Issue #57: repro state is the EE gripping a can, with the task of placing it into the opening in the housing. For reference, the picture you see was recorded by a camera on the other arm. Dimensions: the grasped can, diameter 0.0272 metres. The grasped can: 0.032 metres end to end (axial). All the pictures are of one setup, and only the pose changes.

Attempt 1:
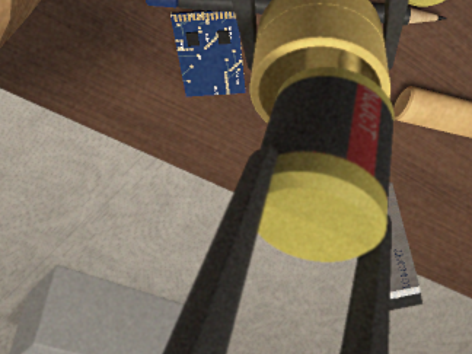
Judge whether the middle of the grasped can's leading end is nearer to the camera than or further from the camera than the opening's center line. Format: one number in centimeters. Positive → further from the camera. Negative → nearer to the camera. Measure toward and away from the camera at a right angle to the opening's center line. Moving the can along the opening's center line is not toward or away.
0.0
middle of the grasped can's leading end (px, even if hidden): (334, 106)

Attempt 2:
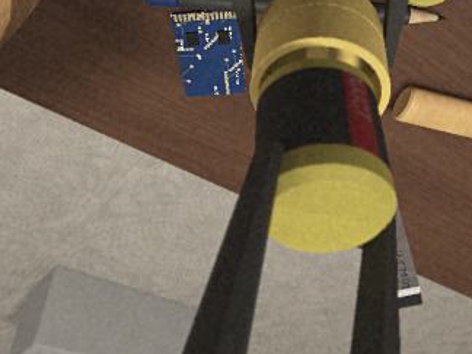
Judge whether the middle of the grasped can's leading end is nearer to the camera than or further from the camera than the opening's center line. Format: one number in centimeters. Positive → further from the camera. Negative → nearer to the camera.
-0.2
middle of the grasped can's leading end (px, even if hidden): (315, 97)

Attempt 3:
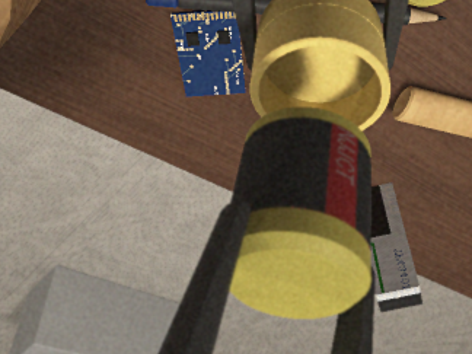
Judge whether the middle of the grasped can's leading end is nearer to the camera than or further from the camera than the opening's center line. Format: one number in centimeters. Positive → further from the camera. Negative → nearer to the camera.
0.1
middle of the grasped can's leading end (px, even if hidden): (308, 145)

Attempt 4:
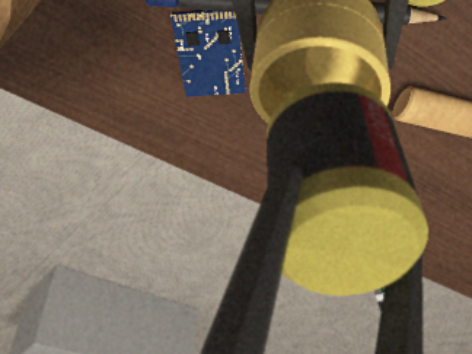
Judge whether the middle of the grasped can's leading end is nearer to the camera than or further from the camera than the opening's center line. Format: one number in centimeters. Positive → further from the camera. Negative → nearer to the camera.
-0.2
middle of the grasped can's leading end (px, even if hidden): (328, 127)

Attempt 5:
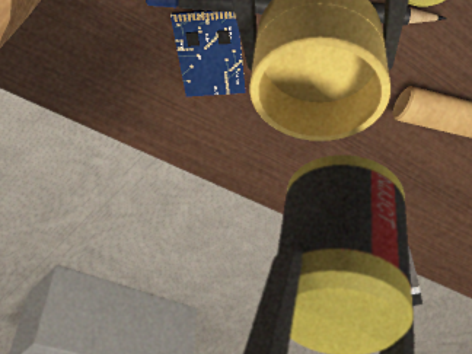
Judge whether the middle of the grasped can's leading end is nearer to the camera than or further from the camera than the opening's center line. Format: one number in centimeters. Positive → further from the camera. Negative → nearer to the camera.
1.7
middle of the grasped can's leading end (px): (345, 190)

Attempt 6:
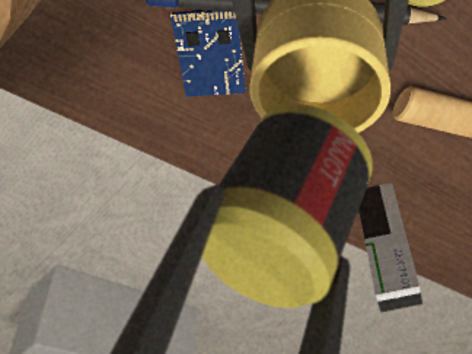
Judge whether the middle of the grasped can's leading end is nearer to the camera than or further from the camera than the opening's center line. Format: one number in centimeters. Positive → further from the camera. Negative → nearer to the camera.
0.4
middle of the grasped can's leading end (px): (316, 145)
